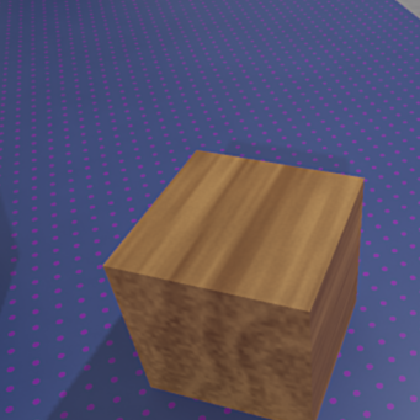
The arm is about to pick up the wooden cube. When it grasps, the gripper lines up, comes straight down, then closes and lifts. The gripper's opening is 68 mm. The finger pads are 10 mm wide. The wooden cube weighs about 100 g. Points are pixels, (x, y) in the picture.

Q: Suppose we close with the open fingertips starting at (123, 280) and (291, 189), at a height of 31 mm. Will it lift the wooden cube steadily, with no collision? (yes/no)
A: no
